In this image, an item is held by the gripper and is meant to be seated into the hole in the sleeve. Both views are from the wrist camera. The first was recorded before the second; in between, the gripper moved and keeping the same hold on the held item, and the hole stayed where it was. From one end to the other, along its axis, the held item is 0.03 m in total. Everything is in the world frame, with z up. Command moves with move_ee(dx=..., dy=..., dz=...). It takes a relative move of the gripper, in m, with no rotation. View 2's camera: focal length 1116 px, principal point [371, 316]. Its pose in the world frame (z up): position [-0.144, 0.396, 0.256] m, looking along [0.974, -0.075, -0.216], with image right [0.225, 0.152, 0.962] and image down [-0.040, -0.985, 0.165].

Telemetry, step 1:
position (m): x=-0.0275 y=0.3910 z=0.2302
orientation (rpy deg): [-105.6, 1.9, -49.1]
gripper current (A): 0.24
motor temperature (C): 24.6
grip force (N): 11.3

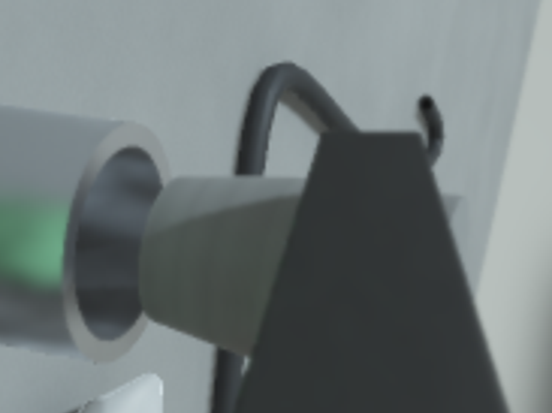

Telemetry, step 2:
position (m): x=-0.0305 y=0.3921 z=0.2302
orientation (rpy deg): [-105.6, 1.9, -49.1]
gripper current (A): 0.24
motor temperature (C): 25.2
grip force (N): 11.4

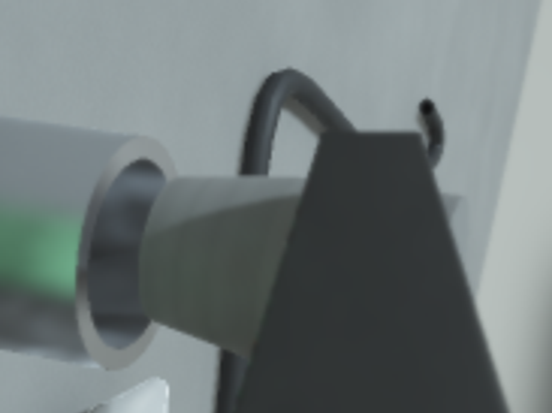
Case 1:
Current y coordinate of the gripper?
0.3921
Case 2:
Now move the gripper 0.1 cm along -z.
move_ee(dx=0.0000, dy=0.0000, dz=-0.0010)
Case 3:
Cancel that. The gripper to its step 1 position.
move_ee(dx=0.0030, dy=-0.0011, dz=0.0000)
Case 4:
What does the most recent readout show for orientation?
[-105.6, 1.9, -49.1]
